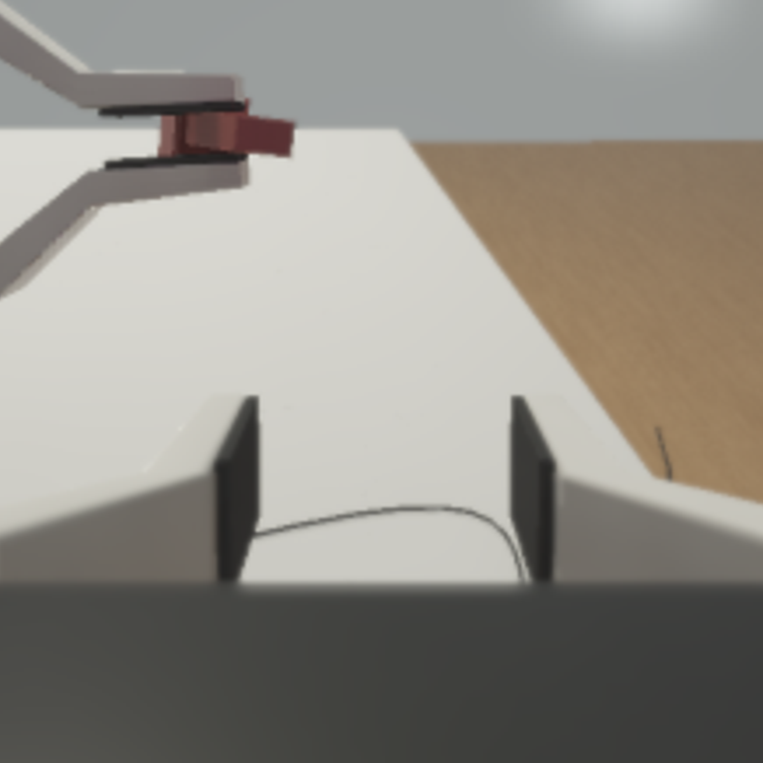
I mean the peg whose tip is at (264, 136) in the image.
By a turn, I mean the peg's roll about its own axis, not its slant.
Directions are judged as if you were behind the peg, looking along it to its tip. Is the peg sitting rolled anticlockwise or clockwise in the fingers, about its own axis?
anticlockwise
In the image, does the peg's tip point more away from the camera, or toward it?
toward
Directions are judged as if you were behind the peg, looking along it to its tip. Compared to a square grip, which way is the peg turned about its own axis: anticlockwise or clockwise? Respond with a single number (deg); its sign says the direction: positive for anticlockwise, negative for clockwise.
10
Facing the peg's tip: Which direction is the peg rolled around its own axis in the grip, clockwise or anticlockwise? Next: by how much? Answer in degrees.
10° clockwise
